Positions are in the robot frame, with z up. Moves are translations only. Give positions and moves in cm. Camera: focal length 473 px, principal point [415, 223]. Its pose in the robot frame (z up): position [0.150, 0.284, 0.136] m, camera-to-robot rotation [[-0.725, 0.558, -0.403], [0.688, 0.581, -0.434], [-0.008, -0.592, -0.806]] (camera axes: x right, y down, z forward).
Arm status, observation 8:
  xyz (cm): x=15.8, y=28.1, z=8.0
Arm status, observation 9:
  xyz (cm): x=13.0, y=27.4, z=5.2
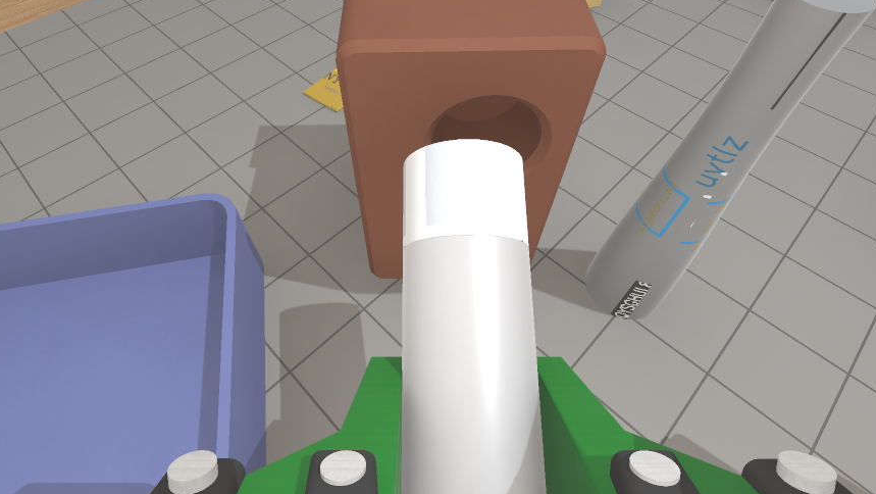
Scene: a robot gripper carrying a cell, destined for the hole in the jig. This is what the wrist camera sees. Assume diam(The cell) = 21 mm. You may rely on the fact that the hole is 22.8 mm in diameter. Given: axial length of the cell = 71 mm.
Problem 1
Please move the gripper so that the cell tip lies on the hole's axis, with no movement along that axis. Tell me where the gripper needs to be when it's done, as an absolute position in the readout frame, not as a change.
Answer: x=12.5, y=27.8, z=4.4
